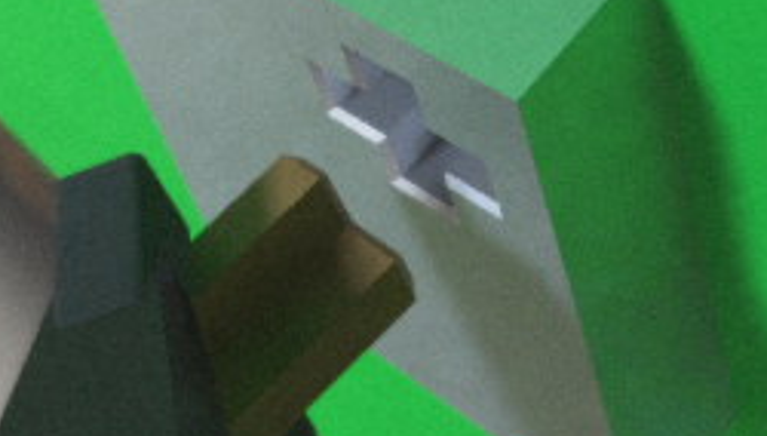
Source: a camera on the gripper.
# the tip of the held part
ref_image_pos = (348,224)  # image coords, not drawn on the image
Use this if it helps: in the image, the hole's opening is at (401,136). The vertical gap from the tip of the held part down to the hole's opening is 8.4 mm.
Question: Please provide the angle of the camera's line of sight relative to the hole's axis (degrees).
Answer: 70
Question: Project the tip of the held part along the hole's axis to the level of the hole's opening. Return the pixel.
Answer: (417,149)
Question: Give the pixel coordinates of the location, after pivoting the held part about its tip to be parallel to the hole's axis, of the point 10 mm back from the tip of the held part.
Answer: (262,320)
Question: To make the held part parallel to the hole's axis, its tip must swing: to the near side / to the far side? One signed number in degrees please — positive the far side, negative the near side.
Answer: 4
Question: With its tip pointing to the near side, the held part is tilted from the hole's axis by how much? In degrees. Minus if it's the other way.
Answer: 4
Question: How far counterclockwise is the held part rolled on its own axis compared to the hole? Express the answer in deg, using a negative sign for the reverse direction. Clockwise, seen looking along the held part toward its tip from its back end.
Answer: 10
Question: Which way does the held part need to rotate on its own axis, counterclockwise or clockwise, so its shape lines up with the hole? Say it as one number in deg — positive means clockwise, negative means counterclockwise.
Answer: 10
